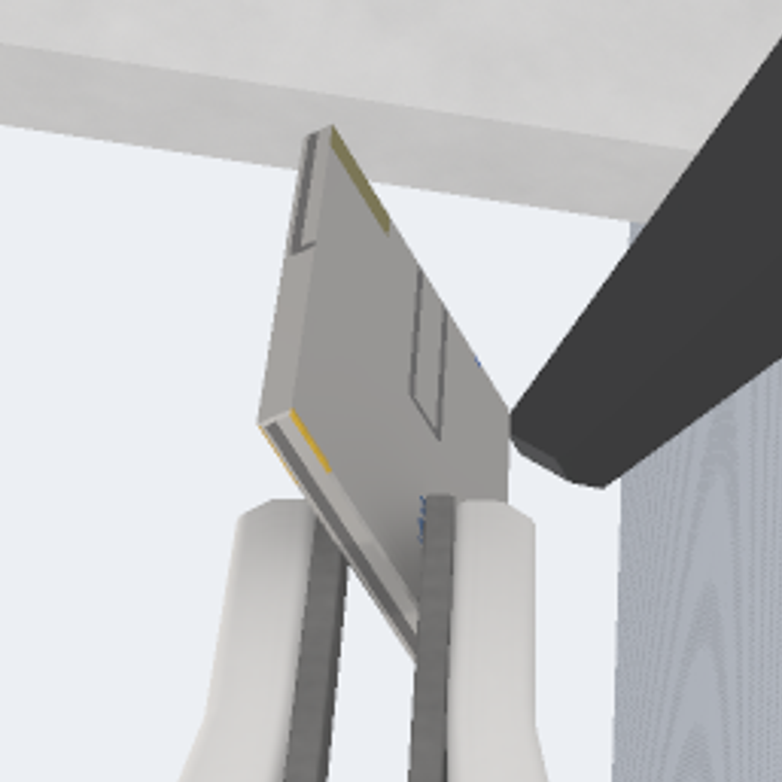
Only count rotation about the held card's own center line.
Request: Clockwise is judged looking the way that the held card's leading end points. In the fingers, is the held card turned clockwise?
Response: no

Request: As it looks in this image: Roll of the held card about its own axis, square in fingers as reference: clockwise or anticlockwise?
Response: anticlockwise

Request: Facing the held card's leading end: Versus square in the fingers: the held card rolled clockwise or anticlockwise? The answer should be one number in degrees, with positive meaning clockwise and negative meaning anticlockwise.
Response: 27
